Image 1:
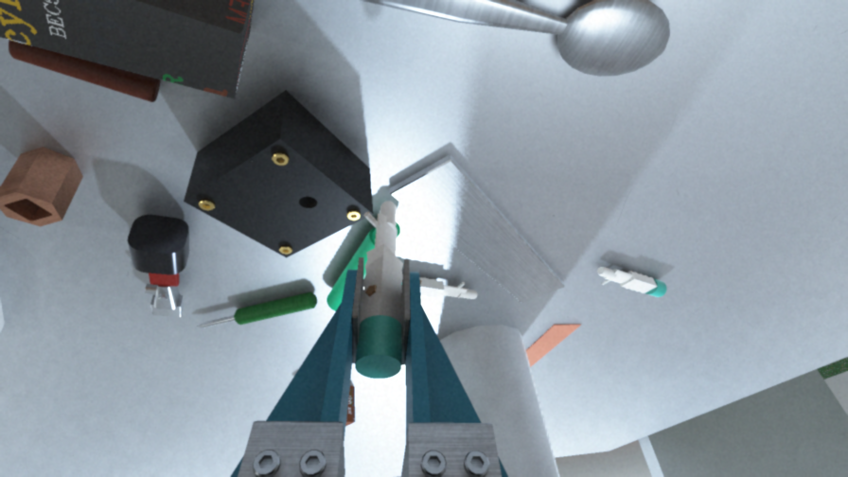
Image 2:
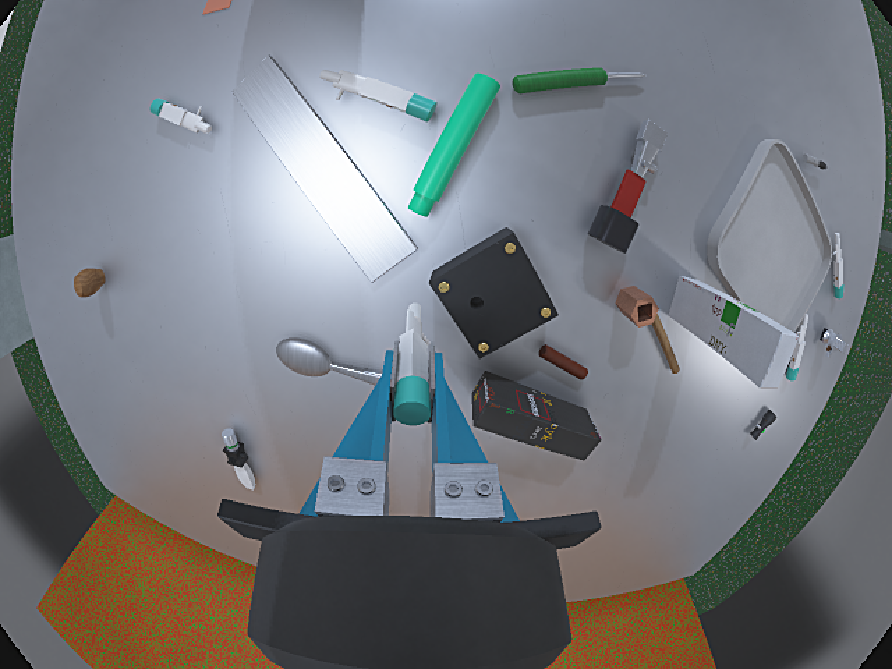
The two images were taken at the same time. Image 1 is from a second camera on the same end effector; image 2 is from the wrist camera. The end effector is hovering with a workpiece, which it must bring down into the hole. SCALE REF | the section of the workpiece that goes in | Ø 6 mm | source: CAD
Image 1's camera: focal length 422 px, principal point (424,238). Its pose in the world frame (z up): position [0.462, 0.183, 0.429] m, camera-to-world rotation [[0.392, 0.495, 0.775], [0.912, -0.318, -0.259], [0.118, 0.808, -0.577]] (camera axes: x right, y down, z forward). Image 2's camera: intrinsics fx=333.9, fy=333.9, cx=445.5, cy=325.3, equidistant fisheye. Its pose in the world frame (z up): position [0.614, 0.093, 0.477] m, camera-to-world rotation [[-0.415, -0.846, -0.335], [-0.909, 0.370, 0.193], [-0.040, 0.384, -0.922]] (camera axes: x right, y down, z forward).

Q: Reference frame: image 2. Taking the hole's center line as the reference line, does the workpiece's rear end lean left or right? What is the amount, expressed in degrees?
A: right, 7 degrees
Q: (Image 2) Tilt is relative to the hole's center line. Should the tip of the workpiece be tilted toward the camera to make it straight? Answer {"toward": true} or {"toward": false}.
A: {"toward": false}
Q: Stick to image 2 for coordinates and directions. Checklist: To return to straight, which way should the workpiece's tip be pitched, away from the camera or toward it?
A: The tip should be pitched 11° away from the camera.
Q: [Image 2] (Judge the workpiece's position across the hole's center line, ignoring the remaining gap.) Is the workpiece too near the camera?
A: No
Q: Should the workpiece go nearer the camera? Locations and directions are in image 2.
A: Yes
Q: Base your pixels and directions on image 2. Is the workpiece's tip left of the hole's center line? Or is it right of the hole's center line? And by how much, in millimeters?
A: left, 29.8 mm
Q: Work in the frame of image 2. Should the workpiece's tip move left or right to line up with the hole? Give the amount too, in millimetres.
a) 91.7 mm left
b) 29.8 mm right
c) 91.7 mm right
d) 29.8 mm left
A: b
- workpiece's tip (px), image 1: (388,205)
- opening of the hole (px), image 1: (308,202)
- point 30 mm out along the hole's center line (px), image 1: (304,270)
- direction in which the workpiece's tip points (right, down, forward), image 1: [-0.02, -0.68, 0.74]
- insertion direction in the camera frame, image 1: [-0.12, -0.81, 0.58]
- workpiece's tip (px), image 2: (415,307)
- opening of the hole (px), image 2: (476,303)
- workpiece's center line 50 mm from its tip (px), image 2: (412,378)
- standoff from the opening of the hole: 5.2 mm
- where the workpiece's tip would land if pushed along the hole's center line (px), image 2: (416,303)
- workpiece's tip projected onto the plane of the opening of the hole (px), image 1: (387,195)
